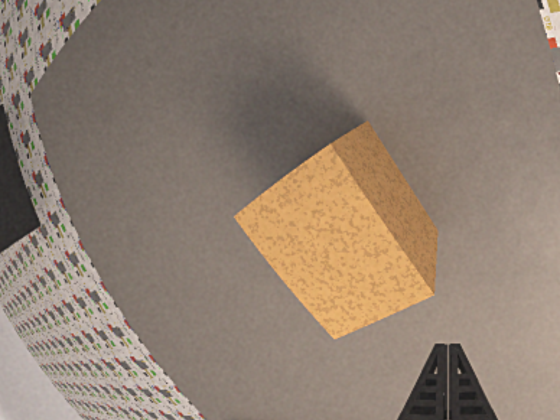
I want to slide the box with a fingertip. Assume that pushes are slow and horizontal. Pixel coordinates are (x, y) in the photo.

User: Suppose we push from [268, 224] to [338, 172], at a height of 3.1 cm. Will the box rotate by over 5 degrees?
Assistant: Yes
